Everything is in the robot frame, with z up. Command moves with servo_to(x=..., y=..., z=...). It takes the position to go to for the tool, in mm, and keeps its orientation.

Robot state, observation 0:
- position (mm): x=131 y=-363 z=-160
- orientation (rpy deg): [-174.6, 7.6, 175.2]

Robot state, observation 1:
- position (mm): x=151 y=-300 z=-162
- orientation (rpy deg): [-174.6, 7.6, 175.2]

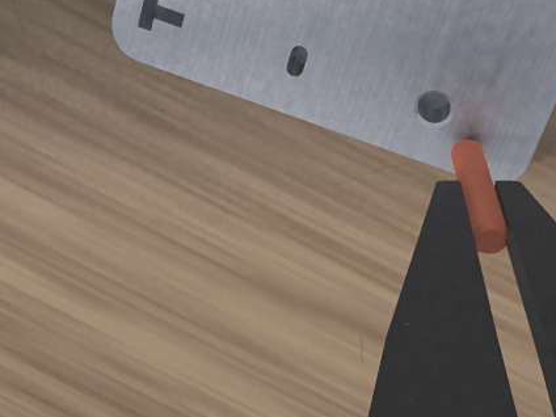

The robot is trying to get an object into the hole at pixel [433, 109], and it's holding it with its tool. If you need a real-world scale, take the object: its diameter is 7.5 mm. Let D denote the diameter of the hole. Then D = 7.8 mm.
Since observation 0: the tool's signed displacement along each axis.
x=20 y=63 z=-2
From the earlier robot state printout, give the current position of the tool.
x=151 y=-300 z=-162
